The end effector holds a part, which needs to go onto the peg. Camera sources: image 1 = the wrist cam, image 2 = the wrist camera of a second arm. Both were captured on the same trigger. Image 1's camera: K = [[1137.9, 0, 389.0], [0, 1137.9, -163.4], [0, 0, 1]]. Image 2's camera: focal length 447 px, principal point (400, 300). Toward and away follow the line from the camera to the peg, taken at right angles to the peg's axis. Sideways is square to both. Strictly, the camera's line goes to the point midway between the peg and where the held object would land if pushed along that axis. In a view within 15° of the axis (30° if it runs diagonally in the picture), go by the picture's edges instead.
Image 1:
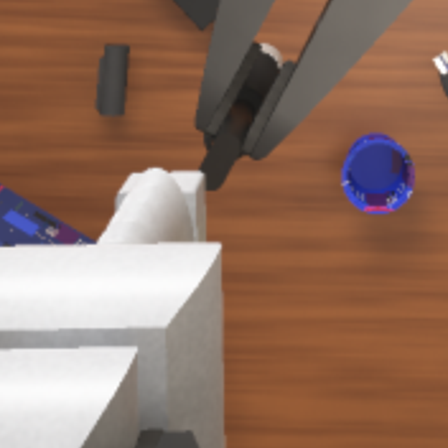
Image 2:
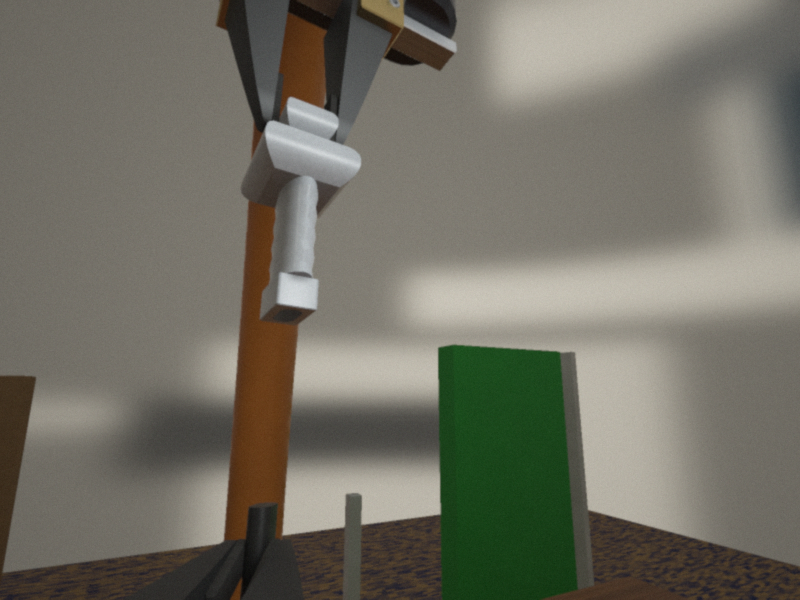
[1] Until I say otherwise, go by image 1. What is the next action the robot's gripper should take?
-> Turn the part 29° clockwise, as seen from its tail end. Move the part 2.9 mm right and 4.4 mm to the far side. Then guide it straight on.
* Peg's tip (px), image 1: (218, 162)
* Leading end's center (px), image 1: (168, 231)
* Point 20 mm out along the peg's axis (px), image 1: (202, 198)
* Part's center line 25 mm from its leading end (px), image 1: (132, 305)
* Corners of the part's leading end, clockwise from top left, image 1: (129, 172), (205, 171), (207, 289), (131, 290)
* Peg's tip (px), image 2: (263, 504)
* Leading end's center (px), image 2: (287, 315)
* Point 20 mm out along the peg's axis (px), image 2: (270, 422)
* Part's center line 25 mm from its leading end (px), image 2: (293, 235)
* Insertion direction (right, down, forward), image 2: [0.01, 0.94, -0.33]
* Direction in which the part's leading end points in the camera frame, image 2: [0.01, 0.94, -0.33]
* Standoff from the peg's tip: 48.6 mm
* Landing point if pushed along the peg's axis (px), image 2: (272, 506)
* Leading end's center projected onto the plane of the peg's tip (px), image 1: (214, 135)
